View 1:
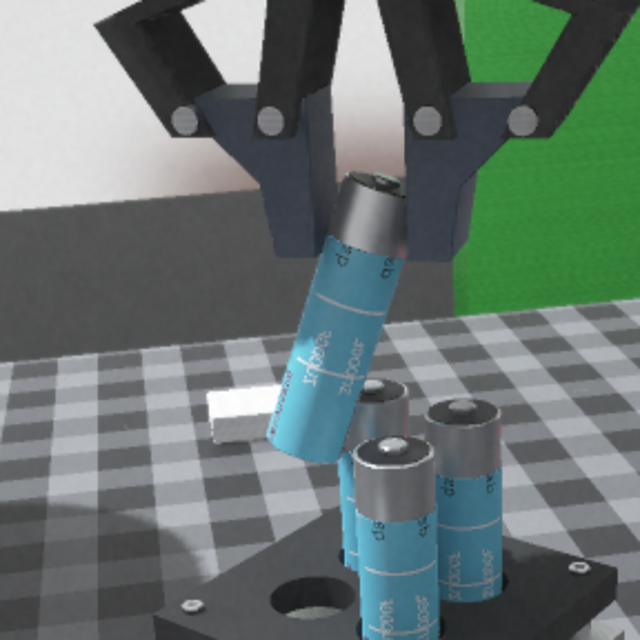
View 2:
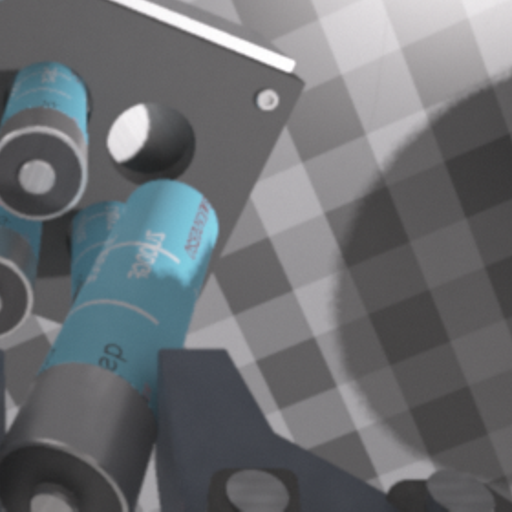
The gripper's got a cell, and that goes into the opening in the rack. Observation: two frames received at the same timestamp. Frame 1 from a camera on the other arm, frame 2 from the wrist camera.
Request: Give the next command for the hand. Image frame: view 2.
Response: Tilt the cell's tail end 20° to the right and 3° nearer to the camera, pivoting on its leading end. Shift the cell 1.2 mm nearer to the camera. Then guide it straight in.

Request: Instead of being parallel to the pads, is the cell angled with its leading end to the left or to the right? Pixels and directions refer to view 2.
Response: right
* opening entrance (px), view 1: (312, 596)
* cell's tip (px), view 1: (303, 447)
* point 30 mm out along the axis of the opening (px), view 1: (302, 454)
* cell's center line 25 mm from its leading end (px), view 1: (342, 321)
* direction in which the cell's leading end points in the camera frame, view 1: [-0.30, 0.88, 0.38]
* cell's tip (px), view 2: (170, 220)
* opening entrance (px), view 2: (151, 145)
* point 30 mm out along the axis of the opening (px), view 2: (169, 210)
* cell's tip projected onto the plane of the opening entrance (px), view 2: (152, 151)
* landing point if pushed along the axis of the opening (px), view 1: (314, 594)

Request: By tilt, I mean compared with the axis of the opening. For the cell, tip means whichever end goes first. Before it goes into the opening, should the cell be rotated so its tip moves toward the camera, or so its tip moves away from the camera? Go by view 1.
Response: It should be rotated so its tip moves away from the camera.

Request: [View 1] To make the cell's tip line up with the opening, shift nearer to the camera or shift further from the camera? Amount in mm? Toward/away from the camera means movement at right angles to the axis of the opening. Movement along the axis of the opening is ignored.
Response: 1.1 mm nearer
